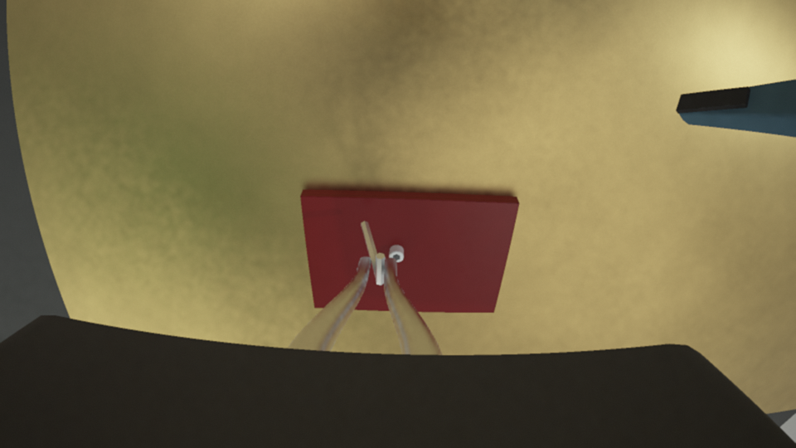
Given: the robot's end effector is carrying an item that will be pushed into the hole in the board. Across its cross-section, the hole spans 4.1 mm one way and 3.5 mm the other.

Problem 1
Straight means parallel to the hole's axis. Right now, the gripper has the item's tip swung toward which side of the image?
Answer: Left
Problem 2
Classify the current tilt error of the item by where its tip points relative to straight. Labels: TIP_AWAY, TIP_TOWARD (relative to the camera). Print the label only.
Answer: TIP_TOWARD
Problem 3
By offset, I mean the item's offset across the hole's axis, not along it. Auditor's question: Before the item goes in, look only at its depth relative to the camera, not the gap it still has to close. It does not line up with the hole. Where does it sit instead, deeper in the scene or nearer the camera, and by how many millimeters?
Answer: Nearer the camera, 21.4 mm
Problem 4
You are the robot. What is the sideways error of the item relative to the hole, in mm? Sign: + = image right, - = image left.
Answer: -15.8 mm
